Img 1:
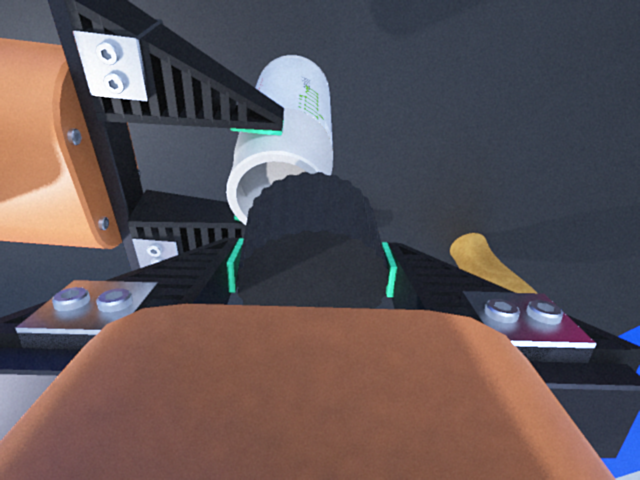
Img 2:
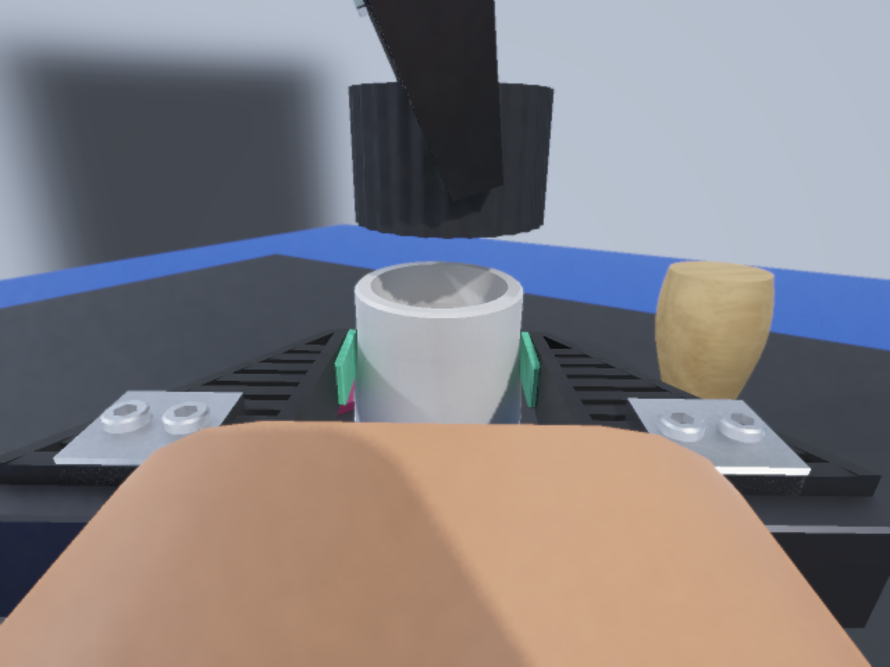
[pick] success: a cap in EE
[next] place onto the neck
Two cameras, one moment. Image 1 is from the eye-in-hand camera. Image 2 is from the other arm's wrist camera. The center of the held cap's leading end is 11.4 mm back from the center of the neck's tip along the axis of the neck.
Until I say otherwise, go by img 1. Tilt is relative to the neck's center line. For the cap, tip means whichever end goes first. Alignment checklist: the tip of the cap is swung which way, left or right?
left
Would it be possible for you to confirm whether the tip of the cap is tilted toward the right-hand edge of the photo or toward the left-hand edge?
It is tilted toward the left-hand edge.
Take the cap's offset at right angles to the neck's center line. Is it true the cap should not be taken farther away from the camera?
Yes
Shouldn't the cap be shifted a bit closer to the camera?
Yes
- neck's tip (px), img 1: (278,198)
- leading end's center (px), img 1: (311,226)
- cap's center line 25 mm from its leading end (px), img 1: (313,282)
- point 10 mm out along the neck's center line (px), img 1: (276,216)
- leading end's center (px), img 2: (449,220)
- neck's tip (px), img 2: (439,283)
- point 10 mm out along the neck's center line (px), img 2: (439,238)
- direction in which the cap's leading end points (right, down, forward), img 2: [-0.01, 0.93, 0.37]
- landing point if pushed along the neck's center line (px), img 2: (448,268)
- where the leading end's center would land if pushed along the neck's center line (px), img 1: (311,206)
